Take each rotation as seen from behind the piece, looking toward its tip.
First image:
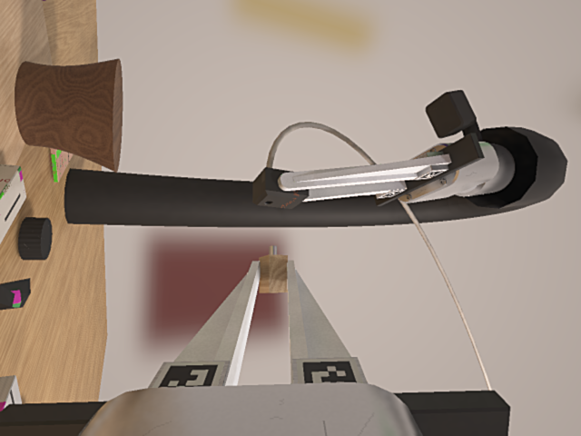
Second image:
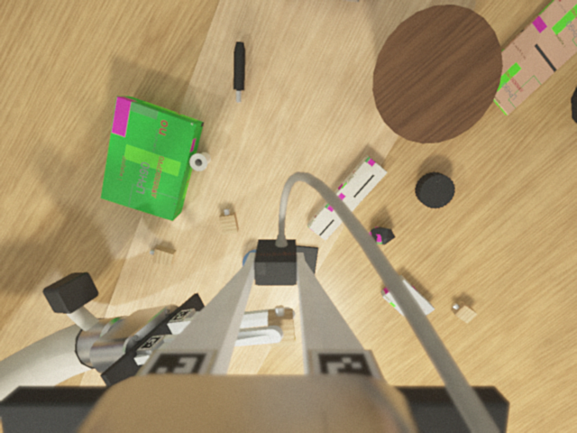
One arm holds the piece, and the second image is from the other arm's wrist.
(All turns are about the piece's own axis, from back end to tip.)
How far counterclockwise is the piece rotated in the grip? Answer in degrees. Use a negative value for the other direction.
-24
